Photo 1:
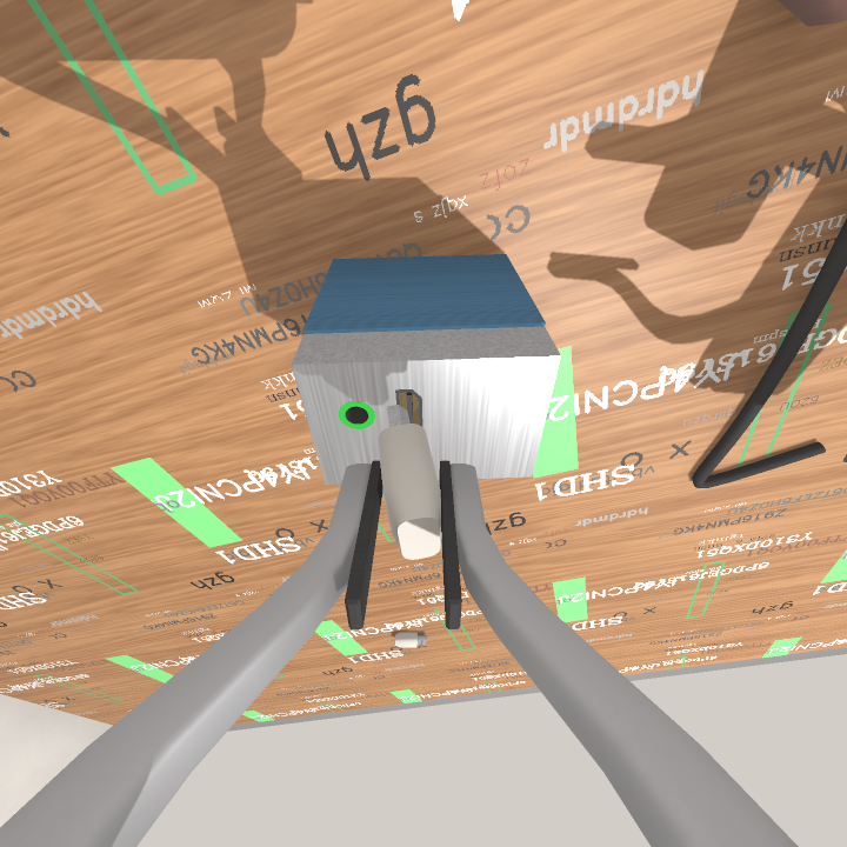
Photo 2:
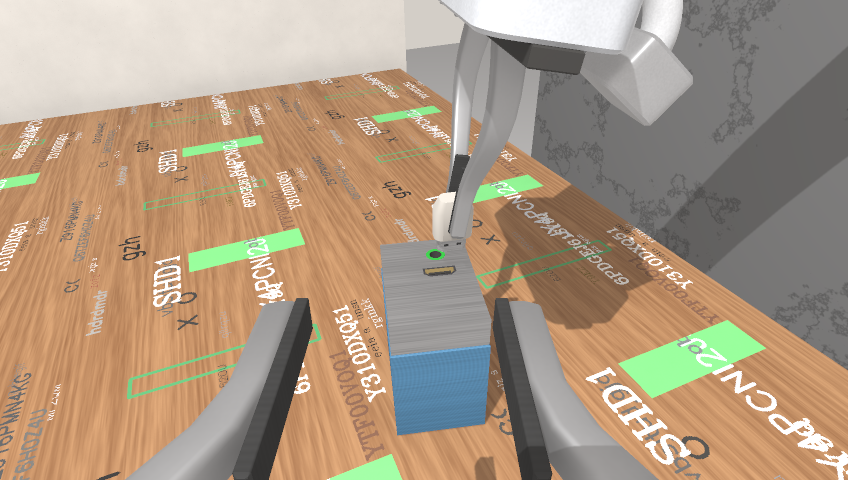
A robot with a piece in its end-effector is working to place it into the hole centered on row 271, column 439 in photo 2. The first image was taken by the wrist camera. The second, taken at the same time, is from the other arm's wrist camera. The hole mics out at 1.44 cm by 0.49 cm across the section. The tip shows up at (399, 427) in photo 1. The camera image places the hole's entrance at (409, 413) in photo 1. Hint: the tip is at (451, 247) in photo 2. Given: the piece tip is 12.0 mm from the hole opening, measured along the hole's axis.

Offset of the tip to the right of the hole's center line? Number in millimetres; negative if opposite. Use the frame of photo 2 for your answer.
5.6
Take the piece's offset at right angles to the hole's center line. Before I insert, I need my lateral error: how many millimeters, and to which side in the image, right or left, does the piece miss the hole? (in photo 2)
5.6 mm, right
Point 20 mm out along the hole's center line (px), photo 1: (410, 468)
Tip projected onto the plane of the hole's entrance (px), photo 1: (400, 396)
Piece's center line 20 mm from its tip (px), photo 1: (411, 492)
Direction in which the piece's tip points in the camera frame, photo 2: [0.01, 0.74, 0.67]
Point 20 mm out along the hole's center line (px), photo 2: (439, 237)
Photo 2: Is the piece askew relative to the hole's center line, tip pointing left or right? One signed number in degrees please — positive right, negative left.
-1.4
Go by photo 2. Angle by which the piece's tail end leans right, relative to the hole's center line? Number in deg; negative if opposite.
1.4
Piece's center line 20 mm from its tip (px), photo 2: (452, 215)
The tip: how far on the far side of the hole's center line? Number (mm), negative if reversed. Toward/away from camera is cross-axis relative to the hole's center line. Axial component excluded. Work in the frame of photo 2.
3.1
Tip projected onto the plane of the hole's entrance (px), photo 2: (451, 267)
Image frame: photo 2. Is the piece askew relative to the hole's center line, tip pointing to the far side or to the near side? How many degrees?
7.5° to the far side
